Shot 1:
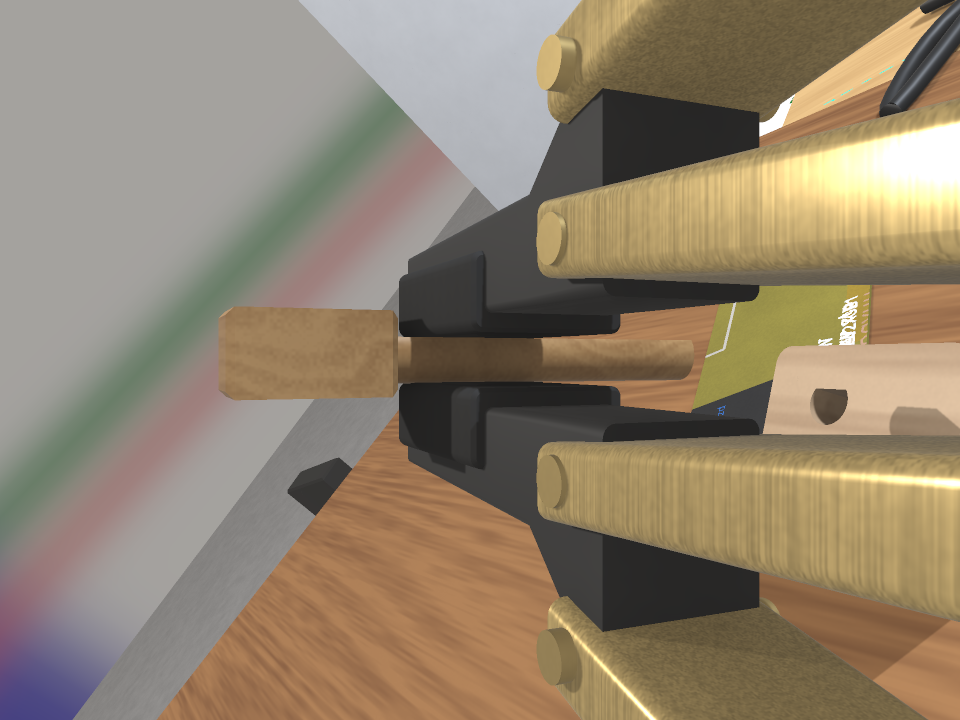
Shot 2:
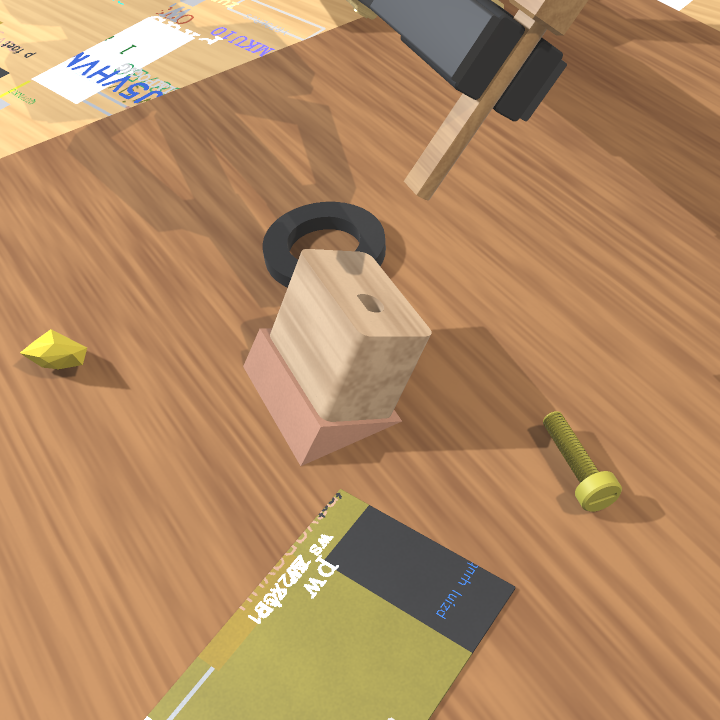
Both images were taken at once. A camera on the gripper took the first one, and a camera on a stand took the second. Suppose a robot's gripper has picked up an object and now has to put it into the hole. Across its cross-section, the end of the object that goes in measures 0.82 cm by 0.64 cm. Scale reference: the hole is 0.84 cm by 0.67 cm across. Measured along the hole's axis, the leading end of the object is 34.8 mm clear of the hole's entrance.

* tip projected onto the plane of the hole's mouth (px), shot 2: (367, 300)
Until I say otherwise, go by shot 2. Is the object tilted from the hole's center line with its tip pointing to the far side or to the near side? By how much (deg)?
9.3 degrees to the near side
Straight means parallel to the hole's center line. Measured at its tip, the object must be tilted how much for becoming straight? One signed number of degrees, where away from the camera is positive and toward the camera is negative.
+9.3°
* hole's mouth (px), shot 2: (369, 303)
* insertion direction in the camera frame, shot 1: [0.89, 0.24, 0.38]
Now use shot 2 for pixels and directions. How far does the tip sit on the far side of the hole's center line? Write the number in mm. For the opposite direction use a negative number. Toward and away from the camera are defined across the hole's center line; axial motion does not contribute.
0.7
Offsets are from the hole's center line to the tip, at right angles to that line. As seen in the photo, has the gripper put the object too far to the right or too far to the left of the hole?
It has put it too far to the left.
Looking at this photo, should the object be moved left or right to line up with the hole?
It should be moved right.
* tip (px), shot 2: (416, 190)
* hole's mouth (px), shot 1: (828, 402)
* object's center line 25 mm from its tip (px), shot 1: (541, 354)
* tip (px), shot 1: (678, 355)
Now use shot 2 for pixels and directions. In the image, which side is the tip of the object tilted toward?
Left
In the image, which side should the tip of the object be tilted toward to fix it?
Right
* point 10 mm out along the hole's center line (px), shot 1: (787, 389)
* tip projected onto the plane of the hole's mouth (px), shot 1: (832, 402)
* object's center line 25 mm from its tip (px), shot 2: (473, 106)
